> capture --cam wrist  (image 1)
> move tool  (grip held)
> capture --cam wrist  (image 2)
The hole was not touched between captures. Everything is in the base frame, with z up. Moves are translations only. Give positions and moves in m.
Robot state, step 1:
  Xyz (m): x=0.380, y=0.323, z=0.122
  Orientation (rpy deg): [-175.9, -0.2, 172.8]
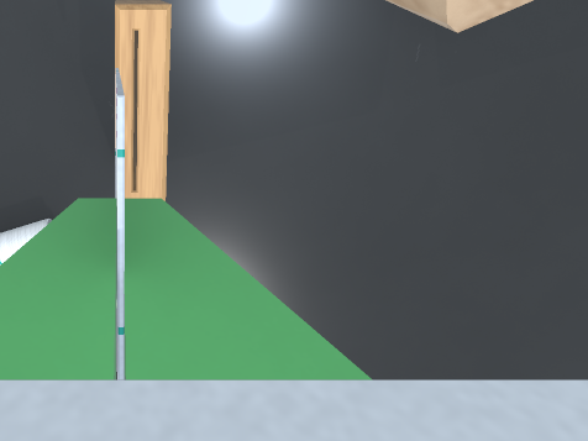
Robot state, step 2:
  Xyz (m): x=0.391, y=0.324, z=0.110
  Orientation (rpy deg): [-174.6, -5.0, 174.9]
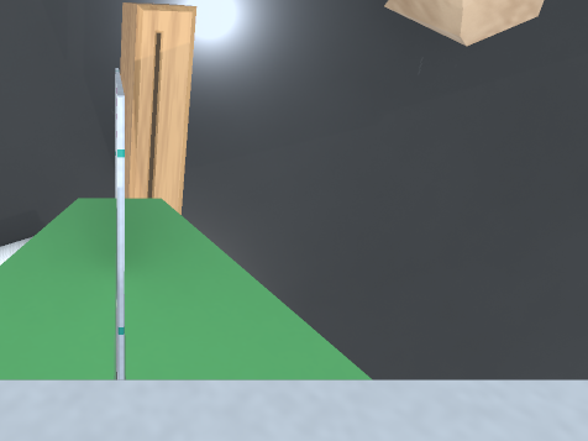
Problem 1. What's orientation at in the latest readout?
[-174.6, -5.0, 174.9]
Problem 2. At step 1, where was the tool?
x=0.380, y=0.323, z=0.122
